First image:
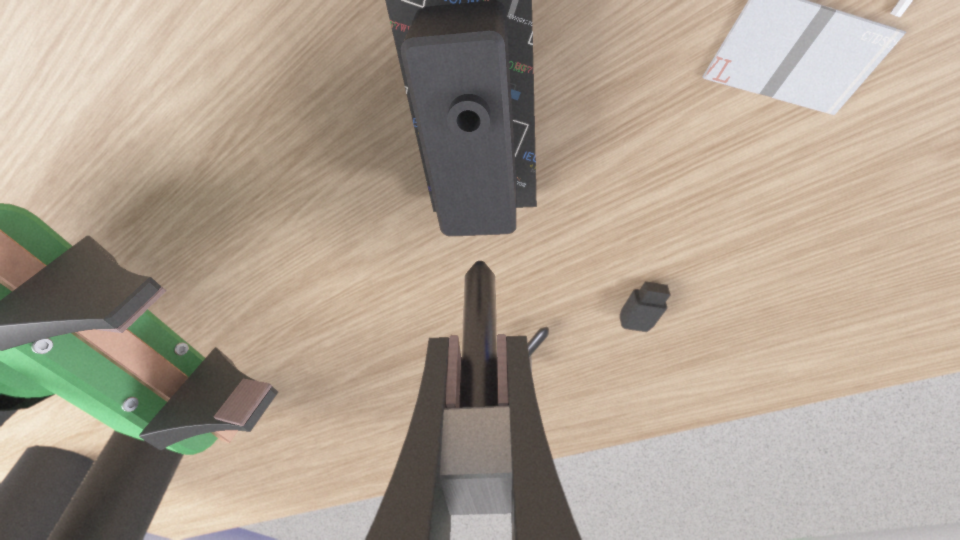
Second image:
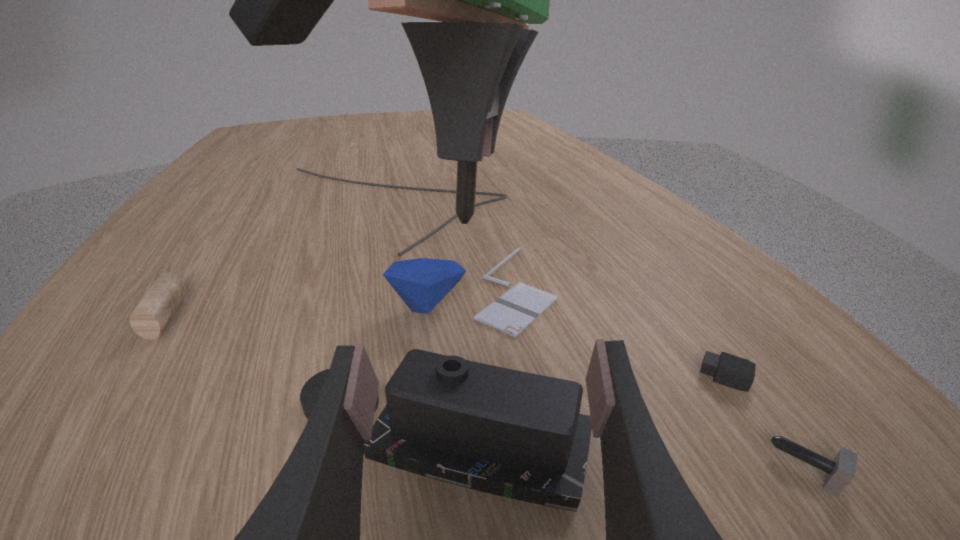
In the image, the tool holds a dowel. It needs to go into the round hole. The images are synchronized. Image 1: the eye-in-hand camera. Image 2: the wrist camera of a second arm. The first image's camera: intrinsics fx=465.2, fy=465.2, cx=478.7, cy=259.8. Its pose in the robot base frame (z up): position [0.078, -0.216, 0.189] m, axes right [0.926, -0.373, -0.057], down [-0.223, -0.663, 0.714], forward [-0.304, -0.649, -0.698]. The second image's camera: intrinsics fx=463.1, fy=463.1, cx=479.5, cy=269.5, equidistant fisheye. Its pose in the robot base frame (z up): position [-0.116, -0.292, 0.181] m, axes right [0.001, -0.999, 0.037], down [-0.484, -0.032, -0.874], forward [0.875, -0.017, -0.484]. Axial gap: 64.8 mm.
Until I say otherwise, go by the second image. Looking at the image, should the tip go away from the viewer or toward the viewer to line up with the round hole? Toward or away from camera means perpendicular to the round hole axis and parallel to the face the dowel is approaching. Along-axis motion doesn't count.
toward

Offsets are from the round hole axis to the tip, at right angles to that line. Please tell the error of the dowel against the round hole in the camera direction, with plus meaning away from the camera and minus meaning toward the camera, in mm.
+6.3 mm

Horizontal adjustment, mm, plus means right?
-4.2 mm
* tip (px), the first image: [480, 264]
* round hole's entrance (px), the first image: [468, 121]
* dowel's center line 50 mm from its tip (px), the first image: [478, 485]
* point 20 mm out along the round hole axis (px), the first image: [463, 154]
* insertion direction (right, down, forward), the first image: [0.06, -0.71, 0.70]
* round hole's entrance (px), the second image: [452, 365]
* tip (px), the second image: [464, 222]
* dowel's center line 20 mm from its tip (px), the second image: [466, 171]
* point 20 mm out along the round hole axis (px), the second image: [452, 329]
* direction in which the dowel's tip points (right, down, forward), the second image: [-0.05, 0.90, 0.44]
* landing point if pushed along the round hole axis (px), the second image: [461, 356]
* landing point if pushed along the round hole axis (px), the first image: [490, 125]
